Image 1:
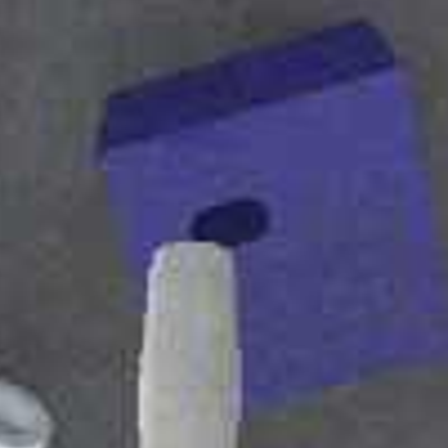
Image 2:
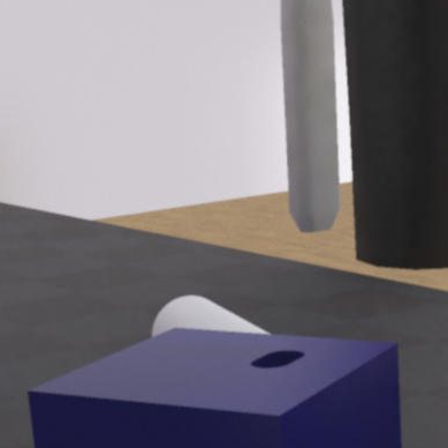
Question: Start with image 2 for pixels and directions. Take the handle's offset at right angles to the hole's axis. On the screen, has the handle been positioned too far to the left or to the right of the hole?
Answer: It has been positioned too far to the right.
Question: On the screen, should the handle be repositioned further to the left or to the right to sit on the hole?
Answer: It should be repositioned further to the left.
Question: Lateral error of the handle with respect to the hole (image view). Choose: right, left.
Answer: Right
